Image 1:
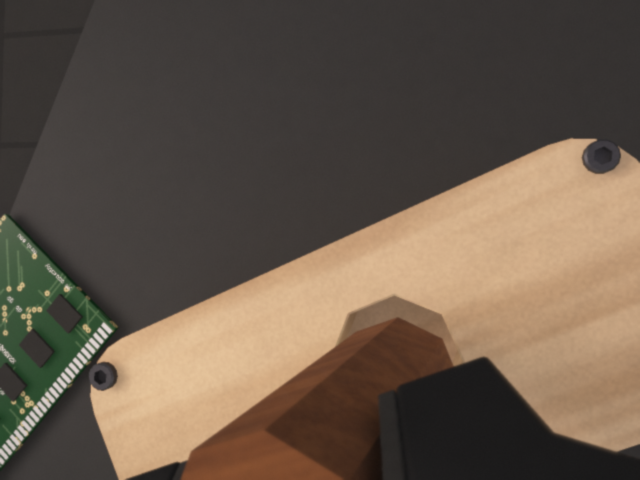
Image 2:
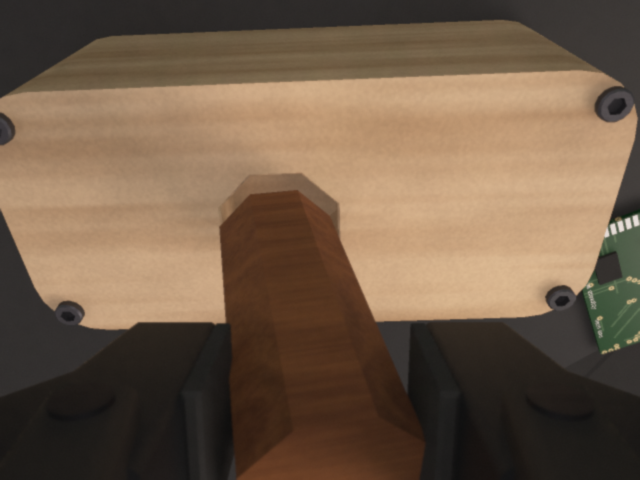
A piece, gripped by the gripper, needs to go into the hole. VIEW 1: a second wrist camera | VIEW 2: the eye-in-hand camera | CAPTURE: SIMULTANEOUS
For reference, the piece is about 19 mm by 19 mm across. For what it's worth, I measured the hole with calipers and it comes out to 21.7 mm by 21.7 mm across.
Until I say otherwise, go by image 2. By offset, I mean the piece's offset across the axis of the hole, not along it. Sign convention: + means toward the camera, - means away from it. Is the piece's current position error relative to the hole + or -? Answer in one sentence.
The error is +.
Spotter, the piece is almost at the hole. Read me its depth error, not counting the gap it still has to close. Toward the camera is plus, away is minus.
+2 mm
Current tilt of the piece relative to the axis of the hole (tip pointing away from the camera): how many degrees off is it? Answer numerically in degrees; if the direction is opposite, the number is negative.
2
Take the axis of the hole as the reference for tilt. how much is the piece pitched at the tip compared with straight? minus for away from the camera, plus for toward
-2°
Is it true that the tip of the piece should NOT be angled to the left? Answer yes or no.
yes
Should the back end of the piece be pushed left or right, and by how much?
Left, 11°
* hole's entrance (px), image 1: x=395, y=360
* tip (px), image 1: x=398, y=377
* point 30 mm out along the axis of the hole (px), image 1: x=380, y=409
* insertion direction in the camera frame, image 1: [0.20, 0.01, 0.98]
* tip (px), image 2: x=276, y=240
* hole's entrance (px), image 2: x=280, y=227
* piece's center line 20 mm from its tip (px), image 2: x=293, y=313
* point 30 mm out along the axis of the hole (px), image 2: x=267, y=339
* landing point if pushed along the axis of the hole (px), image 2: x=279, y=220
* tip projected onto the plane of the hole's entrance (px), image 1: x=400, y=368
